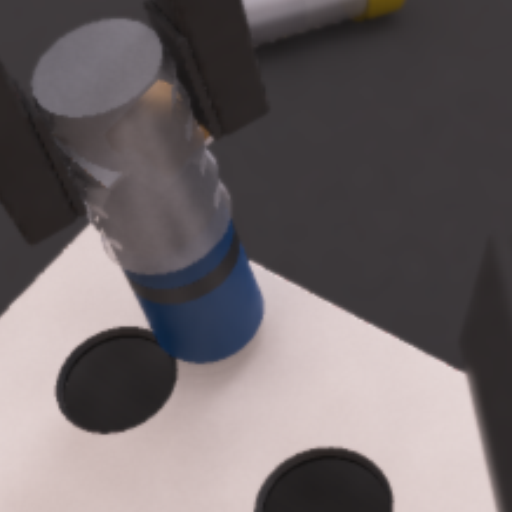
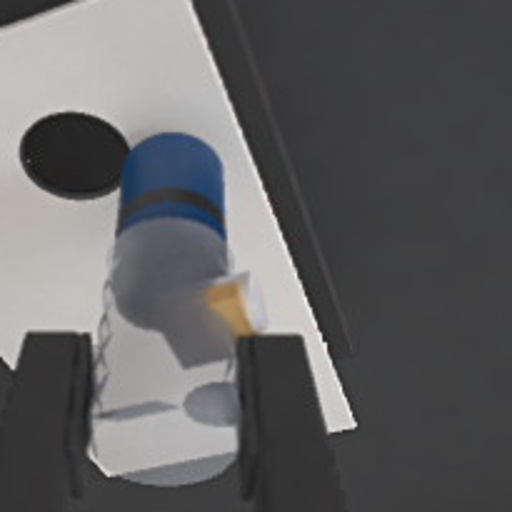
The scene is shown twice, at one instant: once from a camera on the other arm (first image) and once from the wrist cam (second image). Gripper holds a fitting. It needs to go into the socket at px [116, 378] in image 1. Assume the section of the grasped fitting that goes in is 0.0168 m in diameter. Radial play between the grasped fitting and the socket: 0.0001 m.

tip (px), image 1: (210, 318)
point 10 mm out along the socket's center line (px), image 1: (96, 339)
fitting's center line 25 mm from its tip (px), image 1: (160, 208)
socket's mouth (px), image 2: (75, 158)
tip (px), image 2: (173, 172)
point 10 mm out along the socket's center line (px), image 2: (70, 197)
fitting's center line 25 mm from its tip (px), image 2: (169, 278)
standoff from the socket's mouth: 2.1 mm
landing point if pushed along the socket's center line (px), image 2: (173, 163)
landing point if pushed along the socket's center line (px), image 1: (213, 327)

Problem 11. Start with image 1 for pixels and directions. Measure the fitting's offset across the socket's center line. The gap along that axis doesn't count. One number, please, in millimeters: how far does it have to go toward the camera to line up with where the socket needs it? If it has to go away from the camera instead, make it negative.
+1.1 mm

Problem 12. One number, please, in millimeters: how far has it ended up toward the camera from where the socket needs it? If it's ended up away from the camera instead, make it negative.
-1.1 mm

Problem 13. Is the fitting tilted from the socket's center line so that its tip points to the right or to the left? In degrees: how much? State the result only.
1° right

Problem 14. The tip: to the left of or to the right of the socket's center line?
right

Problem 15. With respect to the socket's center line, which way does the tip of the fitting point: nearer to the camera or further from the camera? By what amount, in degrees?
2° nearer

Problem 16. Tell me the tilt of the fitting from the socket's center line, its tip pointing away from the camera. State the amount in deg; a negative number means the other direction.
-2
